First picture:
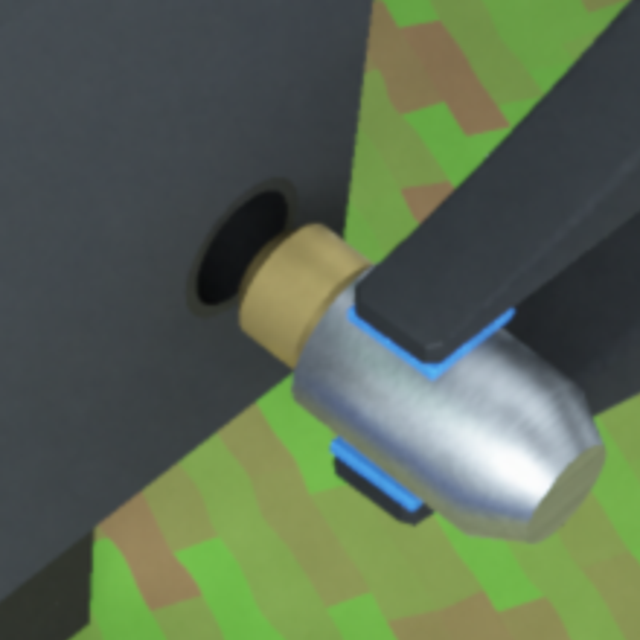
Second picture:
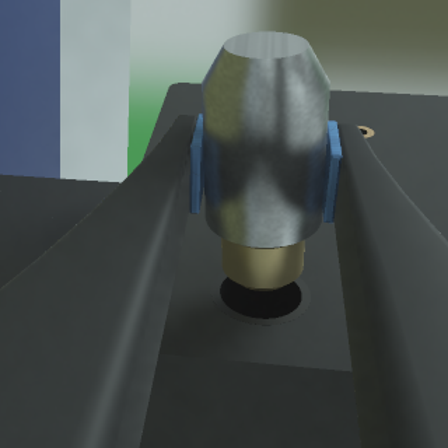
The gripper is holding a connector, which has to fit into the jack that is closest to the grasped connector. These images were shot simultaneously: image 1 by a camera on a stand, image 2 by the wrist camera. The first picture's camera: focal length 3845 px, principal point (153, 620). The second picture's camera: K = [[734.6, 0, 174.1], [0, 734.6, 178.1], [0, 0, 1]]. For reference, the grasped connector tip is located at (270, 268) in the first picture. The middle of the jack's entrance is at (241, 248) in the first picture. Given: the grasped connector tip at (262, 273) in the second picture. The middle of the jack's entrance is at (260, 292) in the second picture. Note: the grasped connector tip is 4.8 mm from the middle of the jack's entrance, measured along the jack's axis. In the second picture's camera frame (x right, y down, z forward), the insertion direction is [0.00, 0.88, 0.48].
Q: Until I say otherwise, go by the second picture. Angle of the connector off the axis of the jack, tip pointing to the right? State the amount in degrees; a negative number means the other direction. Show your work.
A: Tip at (262, 273)
30 mm back along its center line: (264, 141)
If it were straight, that would be at (272, 141)
The difference has a component of 7.8 px to the left
At about 5.46 px/mm, that's 7.8 / 5.46 = 1.4 mm
Its rear end leans asin(1.4 / 30) = 3° that way, so its tip points to the right
So: +3
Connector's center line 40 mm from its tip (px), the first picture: (512, 453)
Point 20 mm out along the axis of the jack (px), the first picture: (361, 333)
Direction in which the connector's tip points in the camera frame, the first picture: [-0.72, -0.59, 0.36]
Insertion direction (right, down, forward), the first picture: [-0.72, -0.57, 0.40]
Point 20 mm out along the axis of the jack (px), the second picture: (266, 210)
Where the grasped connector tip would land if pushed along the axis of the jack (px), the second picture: (260, 292)
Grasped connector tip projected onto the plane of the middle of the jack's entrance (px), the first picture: (242, 247)

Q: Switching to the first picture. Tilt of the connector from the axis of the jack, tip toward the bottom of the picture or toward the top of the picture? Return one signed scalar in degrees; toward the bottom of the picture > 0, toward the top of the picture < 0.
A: -1
